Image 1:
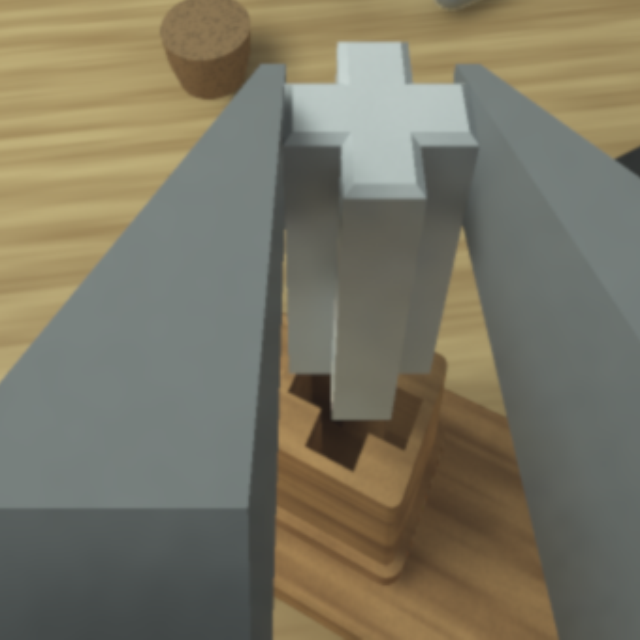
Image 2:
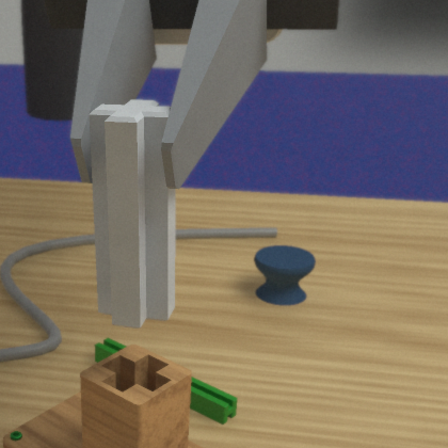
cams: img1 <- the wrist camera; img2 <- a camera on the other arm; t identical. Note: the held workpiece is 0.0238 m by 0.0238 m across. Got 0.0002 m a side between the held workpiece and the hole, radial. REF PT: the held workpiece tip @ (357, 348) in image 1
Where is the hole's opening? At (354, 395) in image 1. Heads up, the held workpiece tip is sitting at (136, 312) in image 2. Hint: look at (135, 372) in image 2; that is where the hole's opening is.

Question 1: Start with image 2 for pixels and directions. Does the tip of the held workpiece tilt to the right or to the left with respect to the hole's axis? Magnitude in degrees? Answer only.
Right, 1°
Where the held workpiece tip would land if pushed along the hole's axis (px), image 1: (356, 402)
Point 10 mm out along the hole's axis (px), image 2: (136, 348)
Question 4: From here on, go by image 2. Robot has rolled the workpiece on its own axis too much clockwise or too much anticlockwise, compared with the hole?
anticlockwise
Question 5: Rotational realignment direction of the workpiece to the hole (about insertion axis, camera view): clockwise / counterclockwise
clockwise
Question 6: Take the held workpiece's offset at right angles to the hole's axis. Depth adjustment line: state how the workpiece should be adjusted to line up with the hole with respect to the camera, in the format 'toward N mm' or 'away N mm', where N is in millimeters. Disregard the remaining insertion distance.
toward 1 mm
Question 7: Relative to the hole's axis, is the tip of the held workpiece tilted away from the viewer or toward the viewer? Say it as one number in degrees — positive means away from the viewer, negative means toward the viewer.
-1
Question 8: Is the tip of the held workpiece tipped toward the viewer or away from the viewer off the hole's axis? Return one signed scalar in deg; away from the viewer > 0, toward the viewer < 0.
-1
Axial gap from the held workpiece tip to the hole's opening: 23 mm
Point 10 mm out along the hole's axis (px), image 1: (355, 373)
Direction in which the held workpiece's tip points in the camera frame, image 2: [0.04, 0.87, 0.49]
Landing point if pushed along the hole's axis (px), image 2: (136, 370)
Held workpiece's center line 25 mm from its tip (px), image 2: (135, 243)
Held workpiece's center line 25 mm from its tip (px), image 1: (364, 276)
